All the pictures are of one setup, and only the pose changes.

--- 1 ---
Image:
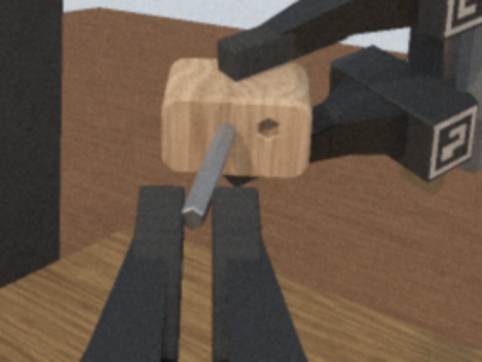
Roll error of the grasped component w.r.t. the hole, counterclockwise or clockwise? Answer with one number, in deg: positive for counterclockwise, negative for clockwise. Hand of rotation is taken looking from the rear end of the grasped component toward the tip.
0
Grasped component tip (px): [226, 130]
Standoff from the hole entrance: 1.9 mm

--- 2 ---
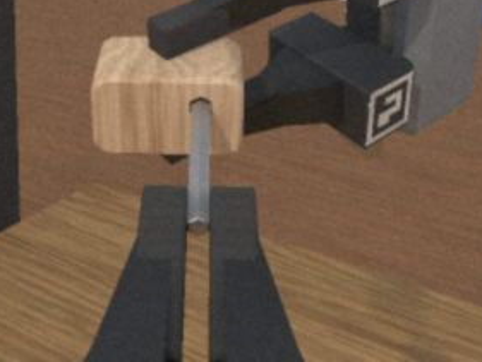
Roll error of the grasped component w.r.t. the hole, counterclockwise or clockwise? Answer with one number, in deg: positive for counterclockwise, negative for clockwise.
0
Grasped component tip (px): [200, 108]
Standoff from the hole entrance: 0.1 mm

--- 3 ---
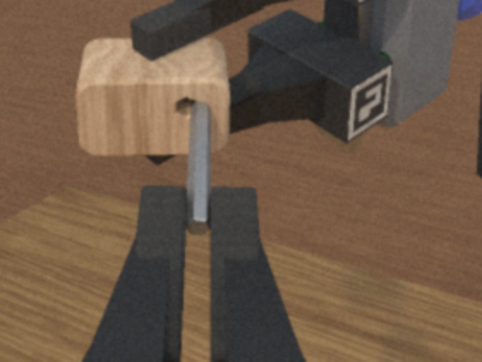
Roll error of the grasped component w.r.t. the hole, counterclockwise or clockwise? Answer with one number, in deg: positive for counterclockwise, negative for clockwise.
20
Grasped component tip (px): [200, 108]
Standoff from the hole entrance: 0.2 mm

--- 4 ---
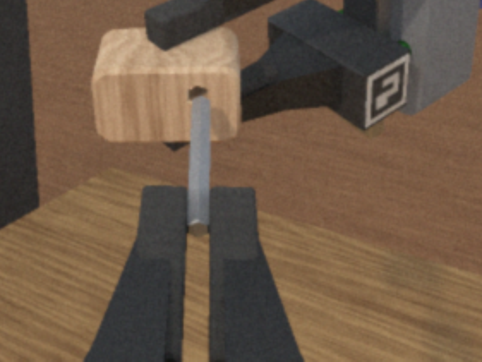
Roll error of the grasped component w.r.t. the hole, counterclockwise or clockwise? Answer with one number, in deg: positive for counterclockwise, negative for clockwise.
-2
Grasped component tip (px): [201, 103]
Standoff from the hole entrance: 4.5 mm

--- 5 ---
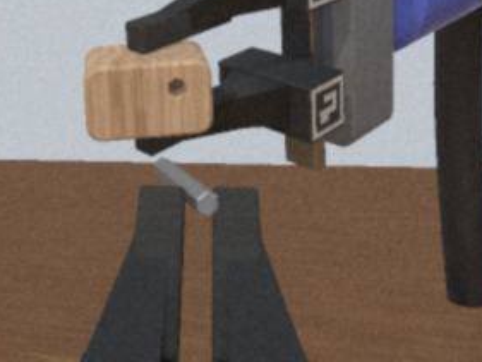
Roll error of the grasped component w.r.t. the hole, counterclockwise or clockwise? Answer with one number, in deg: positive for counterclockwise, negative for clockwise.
2
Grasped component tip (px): [162, 166]
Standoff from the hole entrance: 28.8 mm

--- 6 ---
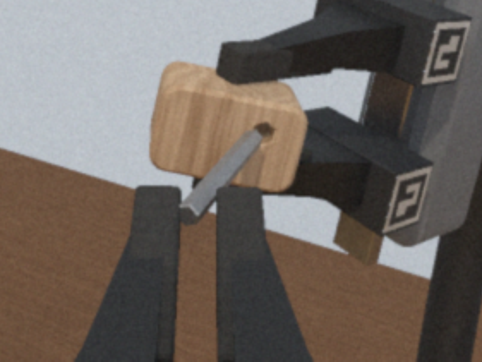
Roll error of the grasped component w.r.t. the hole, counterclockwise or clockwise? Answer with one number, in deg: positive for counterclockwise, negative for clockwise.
-1
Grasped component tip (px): [253, 138]
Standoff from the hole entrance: 2.8 mm

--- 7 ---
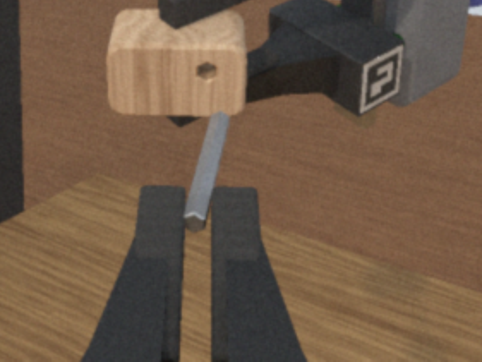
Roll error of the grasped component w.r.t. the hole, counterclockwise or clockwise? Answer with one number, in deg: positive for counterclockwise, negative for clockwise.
0
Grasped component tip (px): [220, 119]
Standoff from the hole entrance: 15.0 mm

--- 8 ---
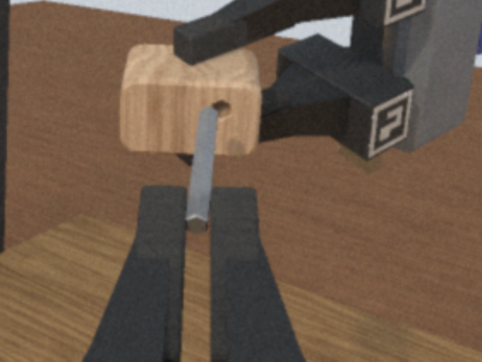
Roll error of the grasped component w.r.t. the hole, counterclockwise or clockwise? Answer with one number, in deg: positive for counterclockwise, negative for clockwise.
2
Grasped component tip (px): [208, 114]
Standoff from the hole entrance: 10.9 mm
